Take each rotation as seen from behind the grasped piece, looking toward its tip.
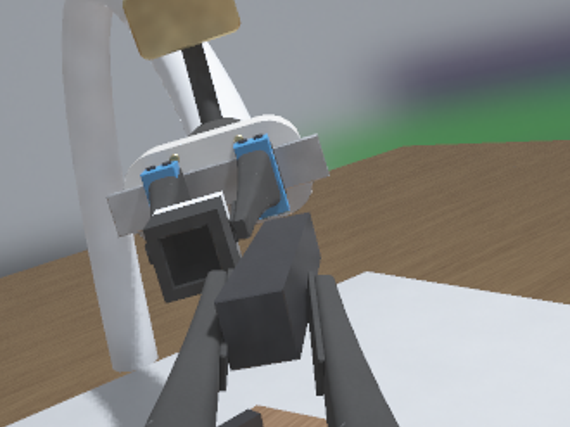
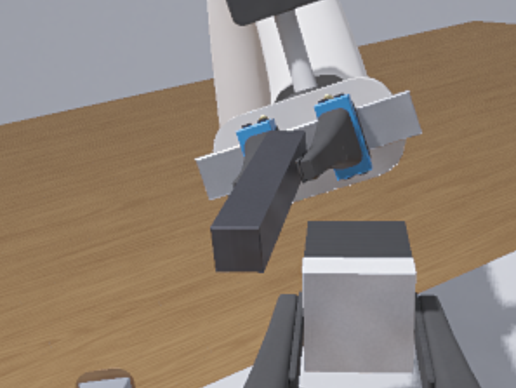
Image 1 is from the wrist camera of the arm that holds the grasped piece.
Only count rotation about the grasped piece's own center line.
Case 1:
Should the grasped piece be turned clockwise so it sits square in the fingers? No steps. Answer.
Yes

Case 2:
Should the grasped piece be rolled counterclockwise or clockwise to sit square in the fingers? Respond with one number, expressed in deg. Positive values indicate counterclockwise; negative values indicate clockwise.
-15.0
